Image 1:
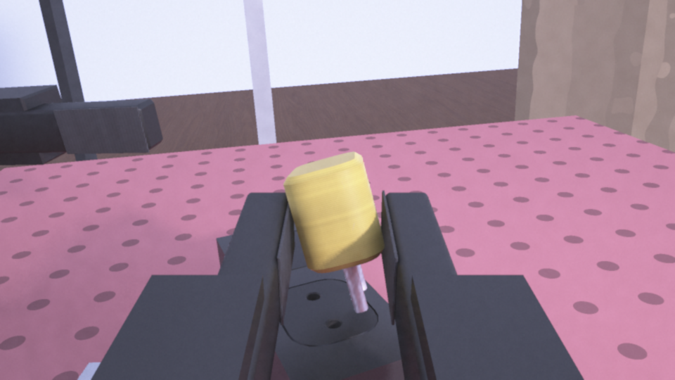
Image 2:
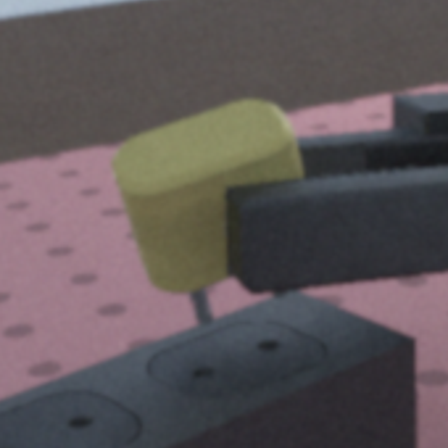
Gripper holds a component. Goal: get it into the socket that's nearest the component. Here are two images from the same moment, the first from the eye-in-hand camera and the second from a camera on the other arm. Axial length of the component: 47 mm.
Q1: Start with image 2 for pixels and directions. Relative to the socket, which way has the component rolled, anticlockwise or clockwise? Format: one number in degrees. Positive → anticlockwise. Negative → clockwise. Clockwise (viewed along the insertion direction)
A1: -23
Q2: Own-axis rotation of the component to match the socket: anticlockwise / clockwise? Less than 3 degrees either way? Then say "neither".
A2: anticlockwise
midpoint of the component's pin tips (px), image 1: (361, 300)
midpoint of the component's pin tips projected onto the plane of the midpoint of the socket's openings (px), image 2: (244, 331)
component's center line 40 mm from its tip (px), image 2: (206, 167)
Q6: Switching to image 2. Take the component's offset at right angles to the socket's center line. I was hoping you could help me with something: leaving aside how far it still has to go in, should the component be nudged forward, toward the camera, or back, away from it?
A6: forward
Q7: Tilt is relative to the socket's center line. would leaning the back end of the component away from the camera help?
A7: yes
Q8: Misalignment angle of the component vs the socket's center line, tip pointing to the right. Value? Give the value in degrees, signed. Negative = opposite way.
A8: 8
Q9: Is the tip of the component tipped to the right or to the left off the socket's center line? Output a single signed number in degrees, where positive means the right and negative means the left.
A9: 8
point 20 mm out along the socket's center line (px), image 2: (230, 277)
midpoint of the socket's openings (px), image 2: (236, 358)
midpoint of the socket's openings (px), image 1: (322, 309)
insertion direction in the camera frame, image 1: [0.05, 0.94, 0.35]
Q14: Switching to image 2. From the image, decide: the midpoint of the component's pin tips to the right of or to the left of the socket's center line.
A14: right
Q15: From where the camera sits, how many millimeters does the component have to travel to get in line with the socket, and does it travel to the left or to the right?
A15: 2.3 mm, to the left
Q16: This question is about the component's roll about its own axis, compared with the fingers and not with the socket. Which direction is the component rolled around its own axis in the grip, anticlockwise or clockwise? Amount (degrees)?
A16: clockwise, 2 degrees
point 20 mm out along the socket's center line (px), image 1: (319, 257)
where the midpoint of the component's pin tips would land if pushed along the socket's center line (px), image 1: (362, 316)
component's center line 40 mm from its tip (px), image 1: (329, 184)
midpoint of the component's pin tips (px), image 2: (243, 307)
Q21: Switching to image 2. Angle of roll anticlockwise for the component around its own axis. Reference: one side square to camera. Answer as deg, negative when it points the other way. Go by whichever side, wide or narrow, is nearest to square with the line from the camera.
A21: 8
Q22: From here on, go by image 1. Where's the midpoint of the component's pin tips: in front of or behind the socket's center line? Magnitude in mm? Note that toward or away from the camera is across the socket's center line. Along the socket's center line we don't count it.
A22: in front, 6.0 mm
